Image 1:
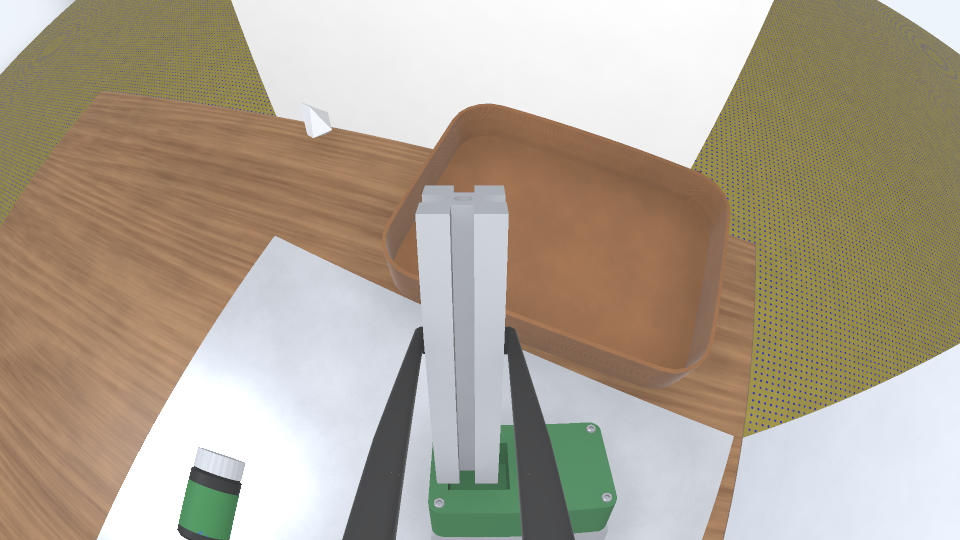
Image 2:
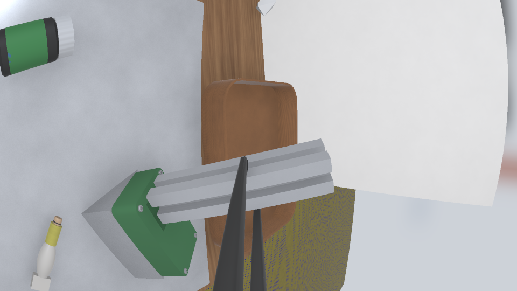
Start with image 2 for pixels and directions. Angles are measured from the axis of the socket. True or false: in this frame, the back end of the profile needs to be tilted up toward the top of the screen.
False
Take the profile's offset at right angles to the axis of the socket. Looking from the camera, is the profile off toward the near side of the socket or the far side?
Near side
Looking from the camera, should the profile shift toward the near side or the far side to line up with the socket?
Far side
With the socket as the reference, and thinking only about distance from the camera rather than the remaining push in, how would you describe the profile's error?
Closer to the camera than the target
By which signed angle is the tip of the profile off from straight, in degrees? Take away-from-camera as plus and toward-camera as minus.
-2°
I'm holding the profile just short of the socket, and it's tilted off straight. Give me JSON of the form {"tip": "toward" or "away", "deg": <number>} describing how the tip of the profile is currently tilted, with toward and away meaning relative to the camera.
{"tip": "toward", "deg": 2}
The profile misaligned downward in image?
No
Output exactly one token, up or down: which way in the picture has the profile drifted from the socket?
up
